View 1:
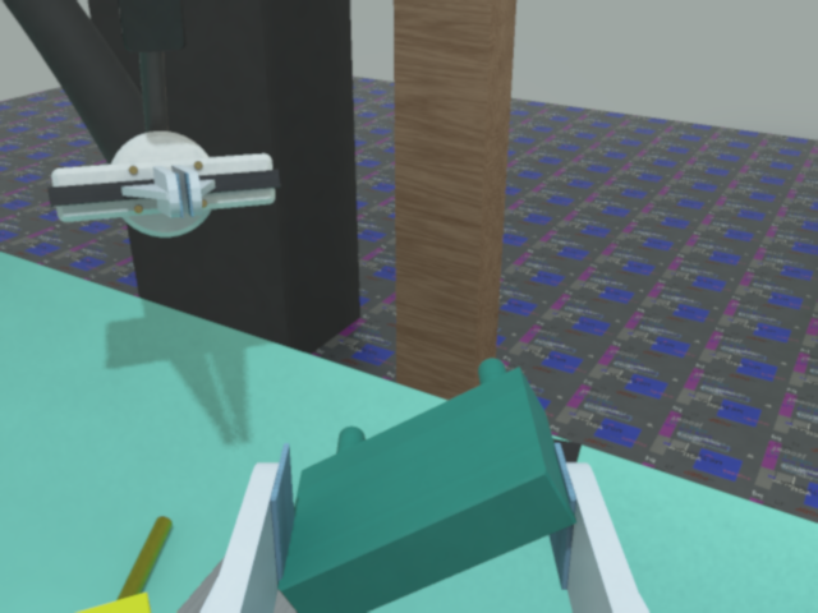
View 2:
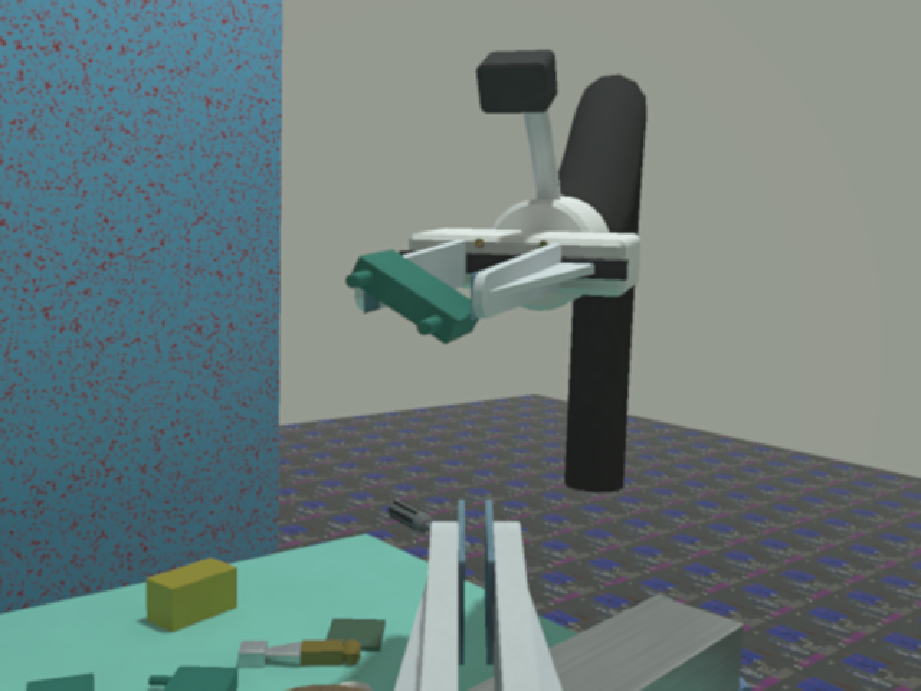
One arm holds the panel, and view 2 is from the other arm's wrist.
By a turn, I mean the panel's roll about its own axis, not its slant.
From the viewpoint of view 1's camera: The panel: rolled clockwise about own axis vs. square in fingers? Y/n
No

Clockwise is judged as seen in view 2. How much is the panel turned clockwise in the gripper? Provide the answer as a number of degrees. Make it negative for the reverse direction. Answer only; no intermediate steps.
29.0

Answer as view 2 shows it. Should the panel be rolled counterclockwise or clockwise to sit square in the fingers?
Counterclockwise
